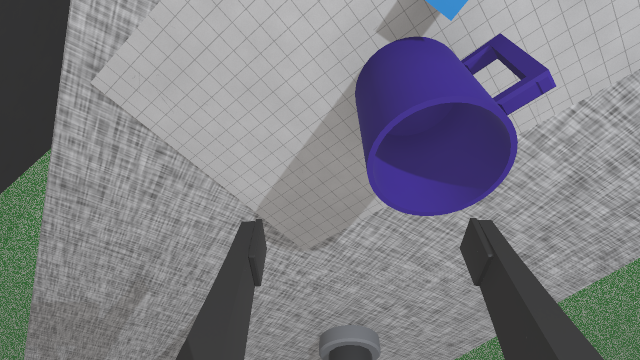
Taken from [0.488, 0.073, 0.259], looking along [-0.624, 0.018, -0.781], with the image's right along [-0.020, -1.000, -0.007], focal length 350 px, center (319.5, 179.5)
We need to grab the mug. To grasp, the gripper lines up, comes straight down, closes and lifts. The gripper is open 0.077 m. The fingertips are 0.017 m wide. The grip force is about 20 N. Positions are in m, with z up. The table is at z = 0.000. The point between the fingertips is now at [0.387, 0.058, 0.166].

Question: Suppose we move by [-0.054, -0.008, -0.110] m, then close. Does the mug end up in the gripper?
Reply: No.

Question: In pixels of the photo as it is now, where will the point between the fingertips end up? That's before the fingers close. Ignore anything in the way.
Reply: [357, 172]

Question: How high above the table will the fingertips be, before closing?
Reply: 0.056 m
